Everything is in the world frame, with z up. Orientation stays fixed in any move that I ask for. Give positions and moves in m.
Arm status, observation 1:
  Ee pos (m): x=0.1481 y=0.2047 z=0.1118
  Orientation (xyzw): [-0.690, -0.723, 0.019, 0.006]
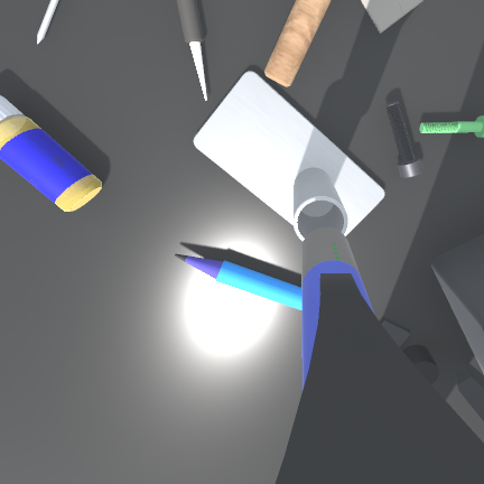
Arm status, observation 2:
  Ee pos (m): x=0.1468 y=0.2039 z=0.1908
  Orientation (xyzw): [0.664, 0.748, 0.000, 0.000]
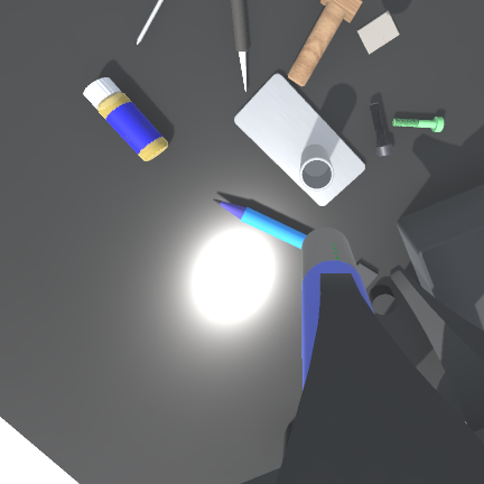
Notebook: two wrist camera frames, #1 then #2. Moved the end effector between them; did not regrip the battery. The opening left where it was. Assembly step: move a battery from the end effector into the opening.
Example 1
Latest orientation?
[0.664, 0.748, 0.000, 0.000]

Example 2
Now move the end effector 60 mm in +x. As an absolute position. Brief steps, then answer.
Now at x=0.1468 y=0.2039 z=0.1908
Move by x=0.0600 y=0.0000 z=0.0000
x: 0.1468 + 0.0600 = 0.2068
y: 0.2039 + 0.0000 = 0.2039
z: 0.1908 + 0.0000 = 0.1908
=> x=0.2068 y=0.2039 z=0.1908
